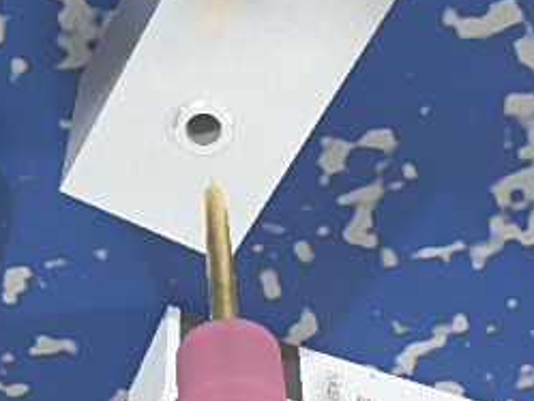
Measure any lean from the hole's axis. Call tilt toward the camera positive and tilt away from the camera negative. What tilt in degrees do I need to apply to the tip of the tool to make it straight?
-4°
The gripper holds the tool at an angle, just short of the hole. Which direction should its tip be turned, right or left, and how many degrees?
Right, 3 degrees
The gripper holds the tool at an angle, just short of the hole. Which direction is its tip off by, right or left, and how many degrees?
Left, 3 degrees
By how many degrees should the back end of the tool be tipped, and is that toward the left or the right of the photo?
3°, toward the left.
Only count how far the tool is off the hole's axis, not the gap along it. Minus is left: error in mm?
1.2 mm
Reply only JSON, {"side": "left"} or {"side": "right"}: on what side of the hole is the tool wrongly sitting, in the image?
{"side": "right"}
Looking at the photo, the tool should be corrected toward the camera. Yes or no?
No
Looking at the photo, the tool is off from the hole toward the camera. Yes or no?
Yes
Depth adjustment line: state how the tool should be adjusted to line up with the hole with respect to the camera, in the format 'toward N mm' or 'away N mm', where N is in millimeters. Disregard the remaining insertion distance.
away 3.3 mm
